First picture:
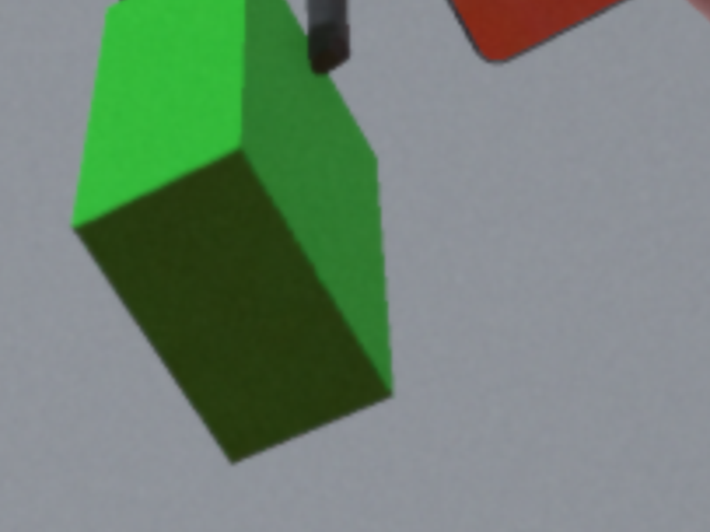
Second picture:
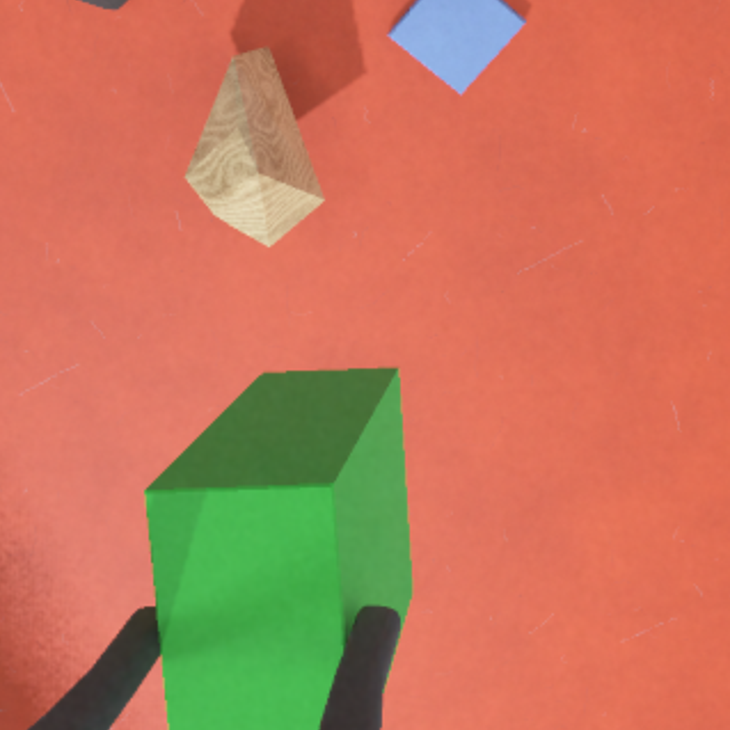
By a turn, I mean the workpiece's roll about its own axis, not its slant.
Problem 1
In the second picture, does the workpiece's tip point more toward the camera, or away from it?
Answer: Away

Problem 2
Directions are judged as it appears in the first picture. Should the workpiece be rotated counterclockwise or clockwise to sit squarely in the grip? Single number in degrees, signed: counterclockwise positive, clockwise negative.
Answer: 2
